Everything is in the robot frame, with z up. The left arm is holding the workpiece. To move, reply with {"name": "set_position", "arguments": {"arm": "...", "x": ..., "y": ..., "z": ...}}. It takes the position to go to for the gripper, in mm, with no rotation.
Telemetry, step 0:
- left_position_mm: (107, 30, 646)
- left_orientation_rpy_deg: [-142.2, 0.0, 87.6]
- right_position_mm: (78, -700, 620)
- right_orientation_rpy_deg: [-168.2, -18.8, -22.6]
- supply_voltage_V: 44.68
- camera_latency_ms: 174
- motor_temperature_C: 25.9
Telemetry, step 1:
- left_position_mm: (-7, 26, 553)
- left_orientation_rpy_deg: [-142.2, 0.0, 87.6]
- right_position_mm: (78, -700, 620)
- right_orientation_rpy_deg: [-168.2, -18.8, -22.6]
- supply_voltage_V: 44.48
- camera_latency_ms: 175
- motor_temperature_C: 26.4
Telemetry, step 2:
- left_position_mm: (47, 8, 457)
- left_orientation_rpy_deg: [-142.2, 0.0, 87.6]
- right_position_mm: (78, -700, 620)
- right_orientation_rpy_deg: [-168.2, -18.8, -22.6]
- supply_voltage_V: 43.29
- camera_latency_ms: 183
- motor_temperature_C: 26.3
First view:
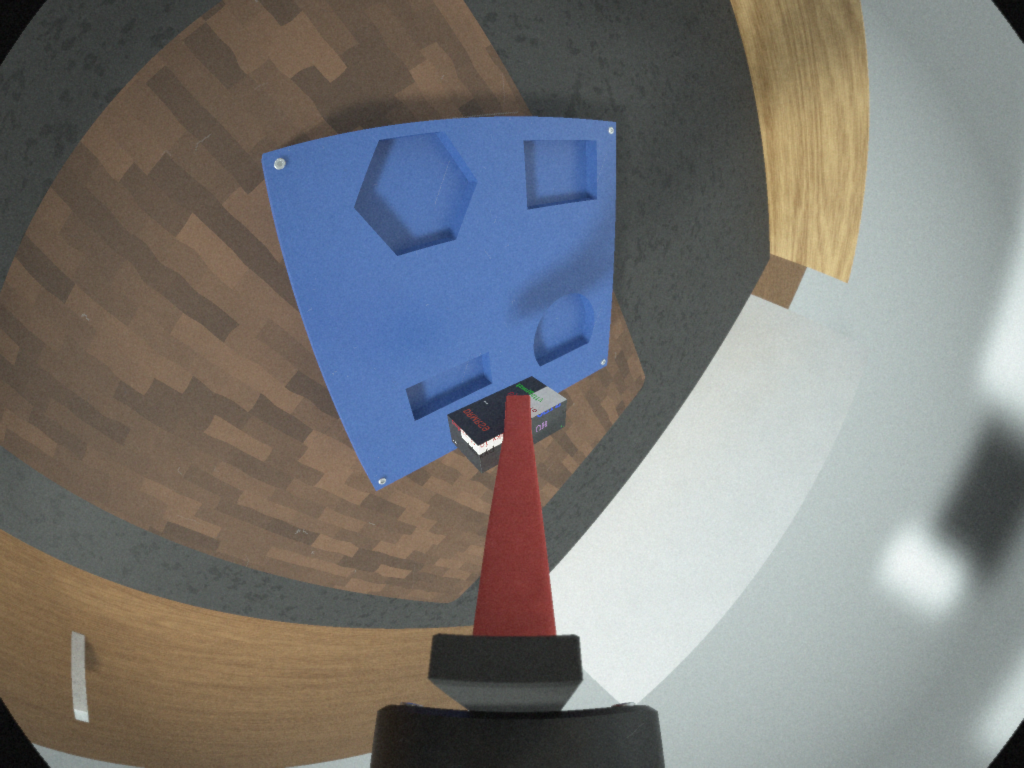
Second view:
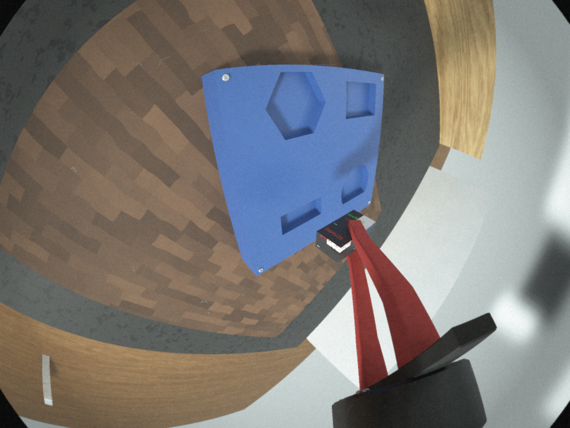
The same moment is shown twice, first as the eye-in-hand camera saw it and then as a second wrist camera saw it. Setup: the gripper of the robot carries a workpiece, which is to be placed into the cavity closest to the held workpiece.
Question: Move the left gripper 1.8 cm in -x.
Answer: {"name": "set_position", "arguments": {"arm": "left", "x": 29, "y": 8, "z": 457}}

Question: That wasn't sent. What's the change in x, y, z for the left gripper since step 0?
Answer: (-60, -22, -189)

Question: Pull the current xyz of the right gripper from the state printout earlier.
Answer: (78, -700, 620)
